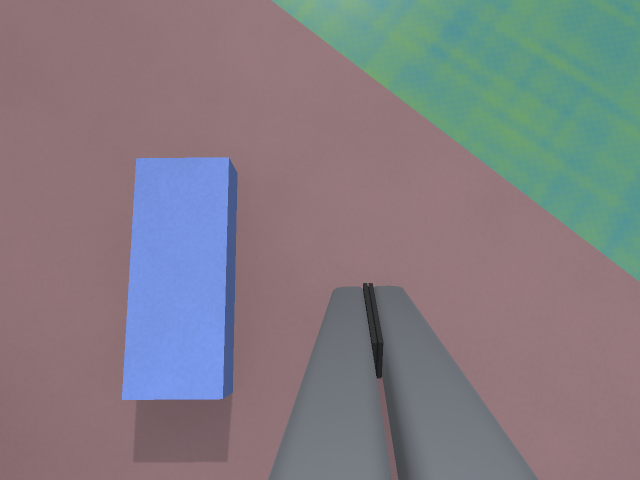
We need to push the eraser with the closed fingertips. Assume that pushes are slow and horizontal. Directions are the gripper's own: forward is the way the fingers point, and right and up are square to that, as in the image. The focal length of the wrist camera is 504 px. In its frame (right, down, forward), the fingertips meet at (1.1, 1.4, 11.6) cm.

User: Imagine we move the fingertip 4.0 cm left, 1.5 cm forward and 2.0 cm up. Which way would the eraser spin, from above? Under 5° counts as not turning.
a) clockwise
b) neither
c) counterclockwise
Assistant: c
